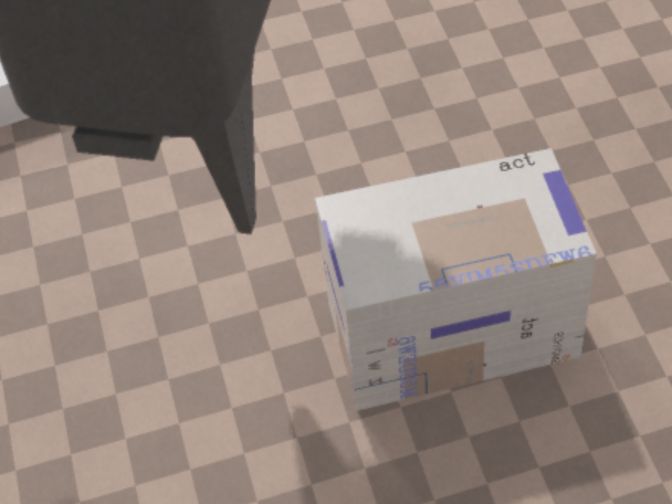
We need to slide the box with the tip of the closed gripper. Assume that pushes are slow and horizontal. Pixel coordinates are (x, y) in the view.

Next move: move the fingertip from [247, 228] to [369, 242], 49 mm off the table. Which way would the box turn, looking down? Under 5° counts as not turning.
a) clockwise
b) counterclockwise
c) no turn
c
